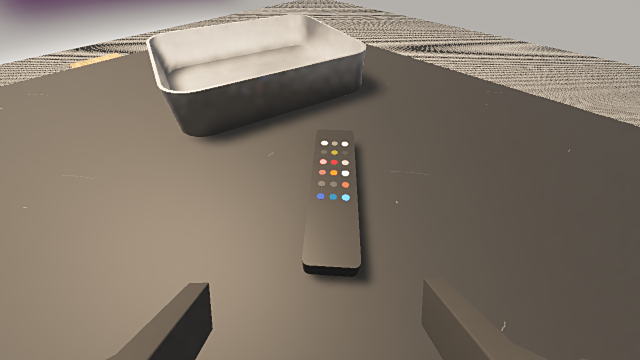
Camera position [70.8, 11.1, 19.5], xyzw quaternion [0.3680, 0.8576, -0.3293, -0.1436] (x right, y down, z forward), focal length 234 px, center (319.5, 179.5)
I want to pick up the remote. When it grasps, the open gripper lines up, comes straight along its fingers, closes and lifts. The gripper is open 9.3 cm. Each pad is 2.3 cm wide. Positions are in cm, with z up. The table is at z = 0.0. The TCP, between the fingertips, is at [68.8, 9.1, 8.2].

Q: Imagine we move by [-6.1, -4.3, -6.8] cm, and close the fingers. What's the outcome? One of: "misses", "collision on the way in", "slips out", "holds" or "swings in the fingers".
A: holds

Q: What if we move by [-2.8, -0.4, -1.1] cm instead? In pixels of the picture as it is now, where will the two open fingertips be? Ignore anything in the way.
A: [260, 264] and [432, 260]

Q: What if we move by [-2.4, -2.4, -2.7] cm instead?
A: [242, 257] and [391, 254]

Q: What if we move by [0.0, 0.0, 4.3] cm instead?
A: [162, 268] and [468, 262]

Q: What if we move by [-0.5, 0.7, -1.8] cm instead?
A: [240, 318] and [428, 314]
